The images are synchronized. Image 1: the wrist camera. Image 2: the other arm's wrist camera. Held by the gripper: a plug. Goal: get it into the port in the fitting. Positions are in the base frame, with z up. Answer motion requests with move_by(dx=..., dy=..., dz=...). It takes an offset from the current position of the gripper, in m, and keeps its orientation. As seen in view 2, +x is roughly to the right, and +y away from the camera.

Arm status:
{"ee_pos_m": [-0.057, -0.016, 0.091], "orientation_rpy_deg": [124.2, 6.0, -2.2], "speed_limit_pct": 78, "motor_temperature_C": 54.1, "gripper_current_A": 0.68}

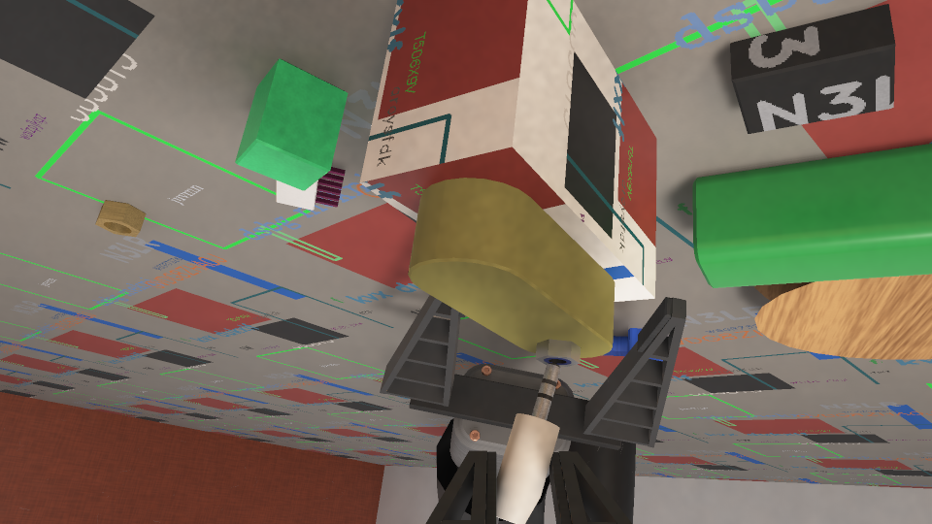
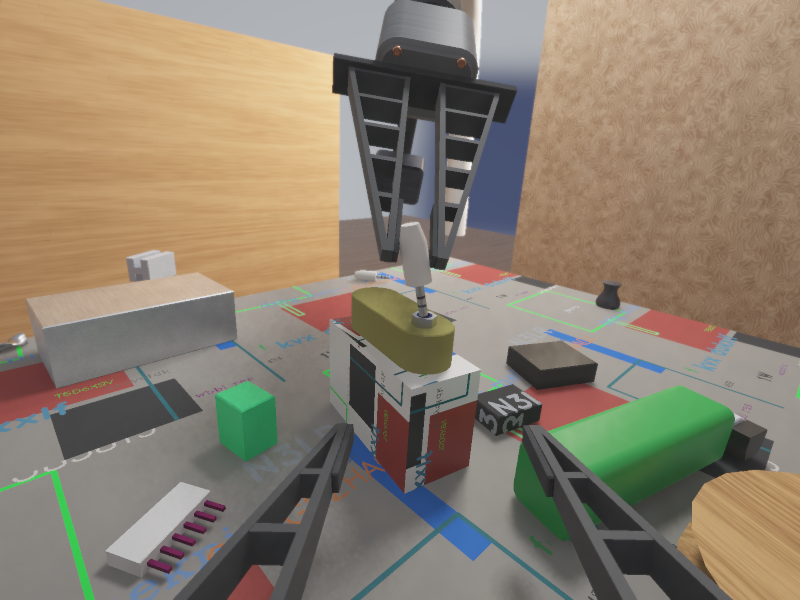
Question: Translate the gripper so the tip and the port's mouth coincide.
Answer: move_by(dx=0.001, dy=0.002, dz=0.000)
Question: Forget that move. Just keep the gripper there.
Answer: move_by(dx=0.000, dy=0.000, dz=0.000)
